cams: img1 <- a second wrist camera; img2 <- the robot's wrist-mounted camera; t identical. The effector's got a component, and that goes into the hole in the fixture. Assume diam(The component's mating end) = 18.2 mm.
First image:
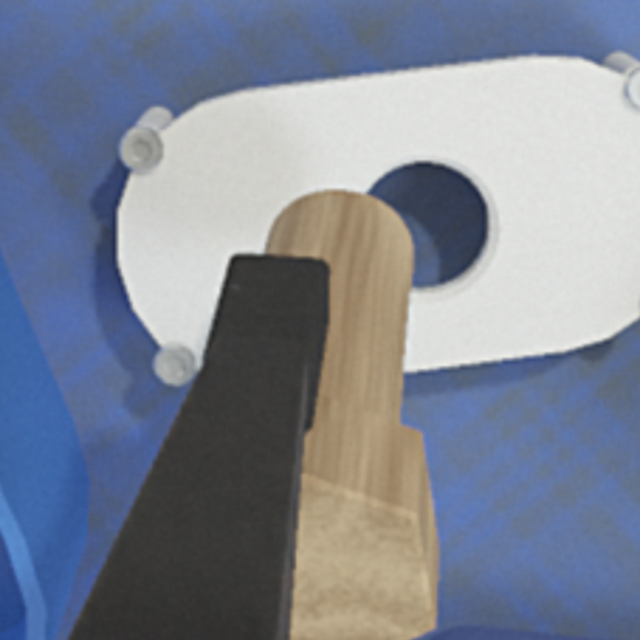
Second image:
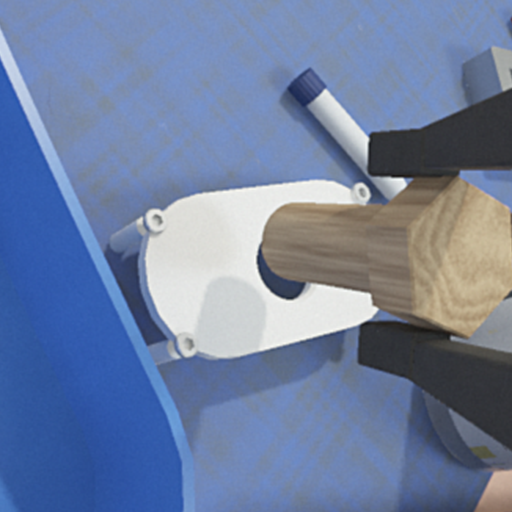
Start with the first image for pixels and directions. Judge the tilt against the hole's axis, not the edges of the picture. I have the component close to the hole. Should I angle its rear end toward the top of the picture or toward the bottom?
Top

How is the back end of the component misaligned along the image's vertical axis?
Tilted down

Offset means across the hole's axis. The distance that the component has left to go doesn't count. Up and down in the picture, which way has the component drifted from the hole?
Up

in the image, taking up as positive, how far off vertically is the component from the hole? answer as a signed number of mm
+2 mm

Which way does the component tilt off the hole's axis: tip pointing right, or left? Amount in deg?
right, 6°

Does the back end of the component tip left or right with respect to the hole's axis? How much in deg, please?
left, 6°

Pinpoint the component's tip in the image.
[339, 253]

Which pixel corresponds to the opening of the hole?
[423, 229]

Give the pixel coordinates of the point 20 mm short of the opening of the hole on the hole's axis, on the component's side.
[434, 267]

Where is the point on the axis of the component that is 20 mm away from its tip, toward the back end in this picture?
[324, 349]

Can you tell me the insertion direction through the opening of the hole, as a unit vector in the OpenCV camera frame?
[-0.16, -0.22, 0.96]

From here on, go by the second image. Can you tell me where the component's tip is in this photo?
[294, 240]

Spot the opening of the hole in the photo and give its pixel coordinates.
[288, 264]

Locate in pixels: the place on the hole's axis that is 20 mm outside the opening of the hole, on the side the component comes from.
[337, 244]

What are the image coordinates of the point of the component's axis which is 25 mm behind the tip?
[359, 247]

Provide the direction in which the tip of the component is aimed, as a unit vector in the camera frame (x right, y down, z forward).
[-0.41, -0.03, 0.91]

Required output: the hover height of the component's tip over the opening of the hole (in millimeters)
18 mm

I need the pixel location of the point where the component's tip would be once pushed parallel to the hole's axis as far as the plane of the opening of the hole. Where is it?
[250, 259]

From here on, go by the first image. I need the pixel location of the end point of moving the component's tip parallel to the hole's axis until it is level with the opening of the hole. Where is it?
[337, 219]

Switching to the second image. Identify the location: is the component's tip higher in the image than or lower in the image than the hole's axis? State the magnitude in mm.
higher, 5 mm

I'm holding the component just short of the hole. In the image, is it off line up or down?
up

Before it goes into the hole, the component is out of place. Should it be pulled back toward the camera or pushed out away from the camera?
Pushed out

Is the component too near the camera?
Yes
